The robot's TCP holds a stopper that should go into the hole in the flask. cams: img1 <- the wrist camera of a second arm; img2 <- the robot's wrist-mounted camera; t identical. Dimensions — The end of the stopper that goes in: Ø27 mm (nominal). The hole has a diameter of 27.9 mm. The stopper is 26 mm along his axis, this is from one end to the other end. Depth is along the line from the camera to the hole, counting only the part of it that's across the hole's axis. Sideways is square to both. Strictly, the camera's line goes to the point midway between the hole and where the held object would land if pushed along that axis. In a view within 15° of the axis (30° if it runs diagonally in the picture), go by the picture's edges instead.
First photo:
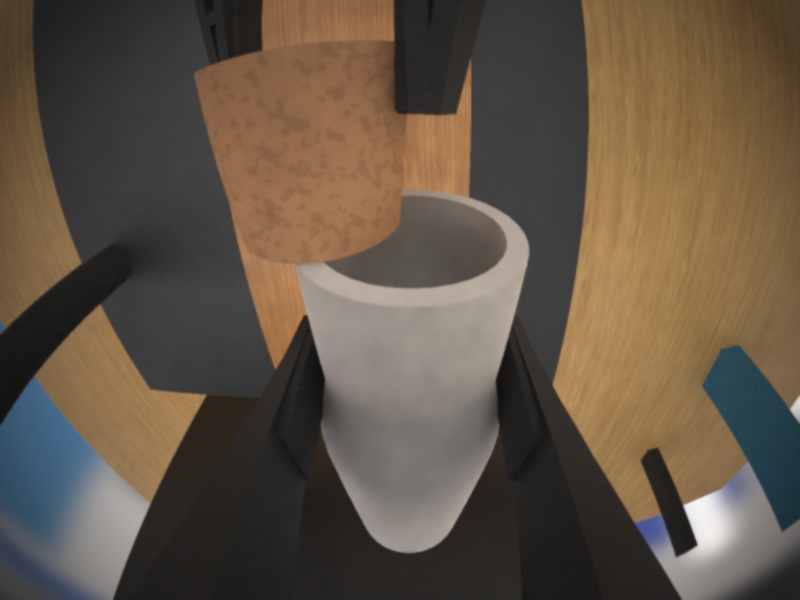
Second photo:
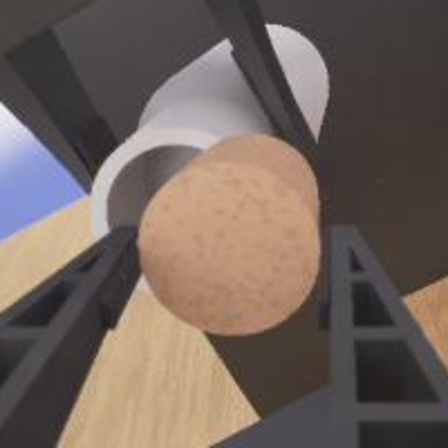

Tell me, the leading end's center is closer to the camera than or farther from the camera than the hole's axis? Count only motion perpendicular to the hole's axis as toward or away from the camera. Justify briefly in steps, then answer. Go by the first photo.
The first photo: leading end at (320, 220), hole at (411, 230)
The second photo: leading end at (252, 197), hole at (178, 215)
Let g be the gap along the axis, d the offset away from the first photo's camera, and s the offset to the right in the first photo
s ≈ -13.5 mm
In the first photo it looks 1.8 mm out along the axis: 0.89 g + 0.46 d + 0.07 s = 1.8
In the second photo it looks 9.4 mm across the axis (right is positive): 0.95 d - 0.32 s = 9.4
Solving: g = 0.3 mm, d = 5.3 mm
=> farther

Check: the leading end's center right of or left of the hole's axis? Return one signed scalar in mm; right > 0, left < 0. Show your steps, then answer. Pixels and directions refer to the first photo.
Leading end at (320, 220), hole at (411, 230)
Gap along the axis ≈ 0.3 mm
Pushed straight in, it lands at (321, 222)
Its miss has a component of 89.4 px left
Scale that way ≈ 6.64 px/mm
Offset = 89.4 / 6.64 = 13.5 mm
=> -13.5
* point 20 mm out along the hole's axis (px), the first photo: (410, 90)
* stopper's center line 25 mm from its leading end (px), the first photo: (302, 58)
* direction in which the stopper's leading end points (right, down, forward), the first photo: [0.01, 0.76, 0.65]
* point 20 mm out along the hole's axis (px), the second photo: (150, 256)
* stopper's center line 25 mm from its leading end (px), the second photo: (229, 248)
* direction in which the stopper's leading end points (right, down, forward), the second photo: [0.04, -0.18, 0.98]
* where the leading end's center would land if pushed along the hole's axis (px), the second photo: (252, 197)
